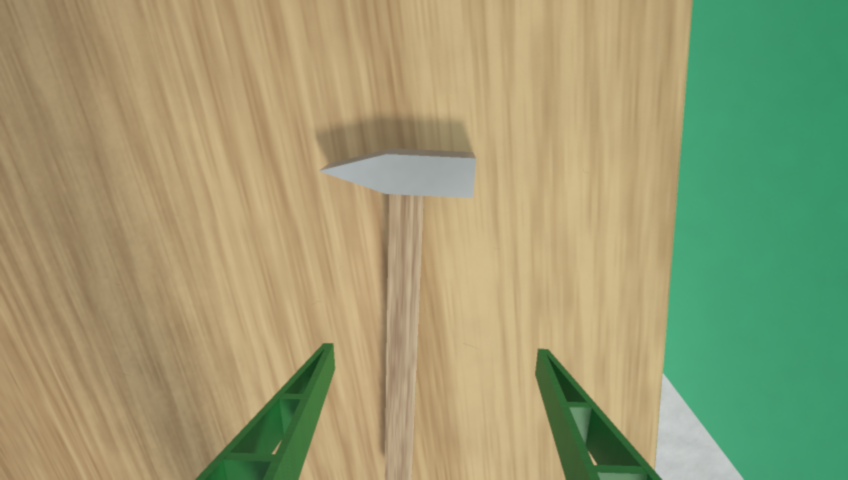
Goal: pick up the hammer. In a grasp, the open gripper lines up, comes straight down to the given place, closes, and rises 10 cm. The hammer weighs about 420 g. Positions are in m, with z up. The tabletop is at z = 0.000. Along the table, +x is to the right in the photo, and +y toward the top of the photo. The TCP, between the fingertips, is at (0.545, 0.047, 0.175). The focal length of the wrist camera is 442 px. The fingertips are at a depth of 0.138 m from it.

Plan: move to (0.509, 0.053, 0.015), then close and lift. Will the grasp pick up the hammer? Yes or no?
Yes

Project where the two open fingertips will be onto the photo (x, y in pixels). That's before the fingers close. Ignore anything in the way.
(333, 203) and (430, 204)

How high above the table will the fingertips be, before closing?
0.015 m
